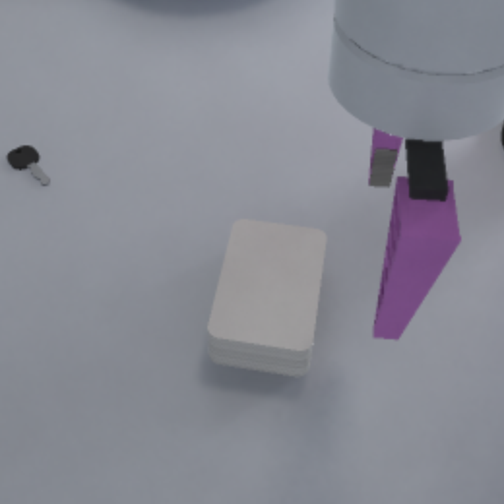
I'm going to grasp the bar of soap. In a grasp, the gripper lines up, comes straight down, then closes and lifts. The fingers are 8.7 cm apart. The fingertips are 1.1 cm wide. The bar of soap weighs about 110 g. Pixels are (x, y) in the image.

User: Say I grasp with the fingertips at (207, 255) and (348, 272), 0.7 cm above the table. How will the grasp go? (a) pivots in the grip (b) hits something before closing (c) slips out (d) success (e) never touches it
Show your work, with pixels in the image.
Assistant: Way in: clear.
The fingers overlap it by 1.9 cm from their tips.
Width at the pads: 5.7 cm
Once gripped, the pads press on it head-on.
Weight: about 110 g
Center of mass: (269, 293), 2.9 cm horizontally from the middle of where it's gripped
The pads can hold that.
Answer: d
